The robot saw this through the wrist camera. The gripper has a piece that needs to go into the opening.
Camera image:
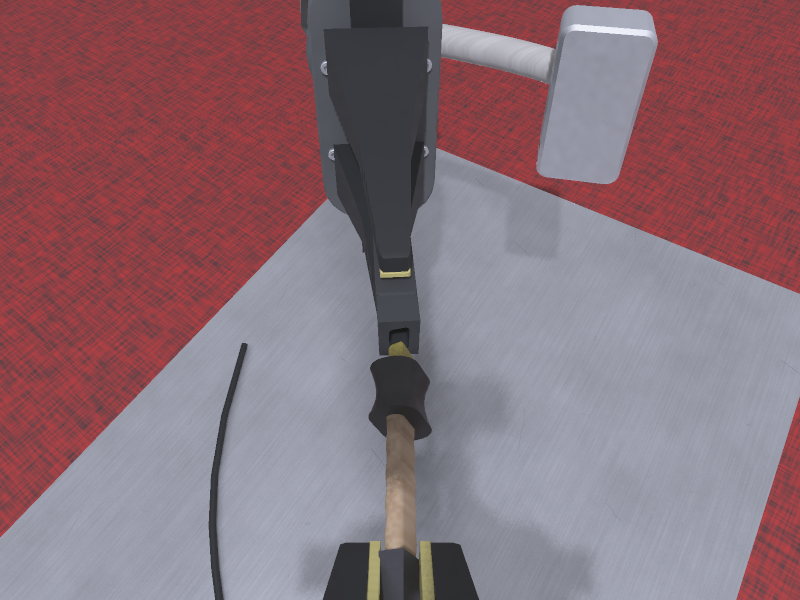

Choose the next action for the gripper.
Tilt the piece's tail end 4° right, pivoting on its tip. Roll it 22° clockwise, as seen from its tail end. Move the piece 2 mm away from the camera. Then slide it straight in.
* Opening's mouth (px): (399,338)
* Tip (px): (400,350)
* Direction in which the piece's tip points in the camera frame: [0.00, -0.78, 0.62]
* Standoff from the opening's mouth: 5 mm
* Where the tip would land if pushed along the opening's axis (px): (399,334)
